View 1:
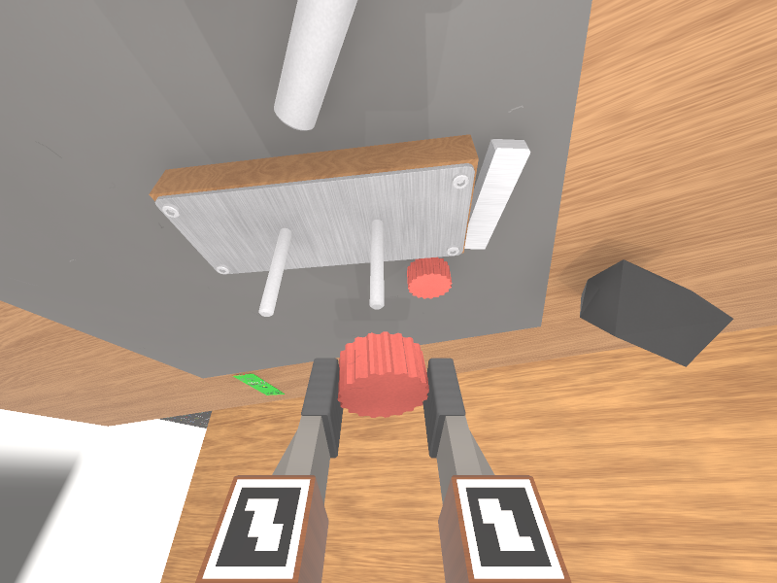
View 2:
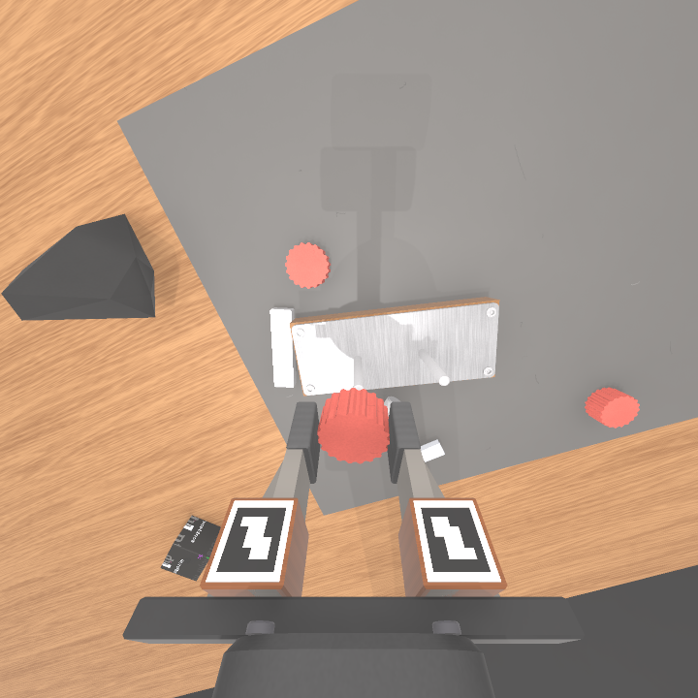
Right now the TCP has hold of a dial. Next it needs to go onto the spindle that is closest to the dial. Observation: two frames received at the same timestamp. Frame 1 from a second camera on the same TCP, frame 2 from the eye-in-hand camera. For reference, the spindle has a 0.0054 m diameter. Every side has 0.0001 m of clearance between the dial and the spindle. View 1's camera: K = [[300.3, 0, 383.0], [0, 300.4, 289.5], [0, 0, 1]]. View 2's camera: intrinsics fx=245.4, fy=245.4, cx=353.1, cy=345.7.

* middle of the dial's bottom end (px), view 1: (381, 358)
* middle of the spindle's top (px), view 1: (376, 307)
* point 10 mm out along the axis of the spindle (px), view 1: (376, 331)
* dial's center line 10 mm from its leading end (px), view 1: (383, 385)
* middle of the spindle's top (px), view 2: (358, 390)
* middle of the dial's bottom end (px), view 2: (355, 413)
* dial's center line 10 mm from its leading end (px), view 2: (353, 431)
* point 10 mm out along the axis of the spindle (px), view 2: (358, 400)
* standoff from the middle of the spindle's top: 20 mm
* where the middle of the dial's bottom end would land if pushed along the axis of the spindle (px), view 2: (355, 390)
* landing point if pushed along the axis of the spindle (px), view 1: (380, 306)
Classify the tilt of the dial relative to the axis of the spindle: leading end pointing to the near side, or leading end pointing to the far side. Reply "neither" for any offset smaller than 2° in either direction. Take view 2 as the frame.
near side
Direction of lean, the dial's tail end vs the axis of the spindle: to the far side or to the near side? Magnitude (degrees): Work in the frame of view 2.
far side, 12°
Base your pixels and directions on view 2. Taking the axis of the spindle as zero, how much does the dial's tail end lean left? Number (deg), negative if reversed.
4
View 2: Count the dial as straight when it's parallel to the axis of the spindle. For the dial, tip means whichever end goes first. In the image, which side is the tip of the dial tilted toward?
Right
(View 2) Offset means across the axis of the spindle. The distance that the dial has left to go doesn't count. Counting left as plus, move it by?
-1 mm
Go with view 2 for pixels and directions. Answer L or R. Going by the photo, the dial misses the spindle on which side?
L
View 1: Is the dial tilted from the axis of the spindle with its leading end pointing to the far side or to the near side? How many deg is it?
far side, 12°
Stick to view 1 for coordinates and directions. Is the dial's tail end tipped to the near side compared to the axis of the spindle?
yes
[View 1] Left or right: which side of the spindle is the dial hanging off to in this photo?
right
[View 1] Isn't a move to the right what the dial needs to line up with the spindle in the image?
No
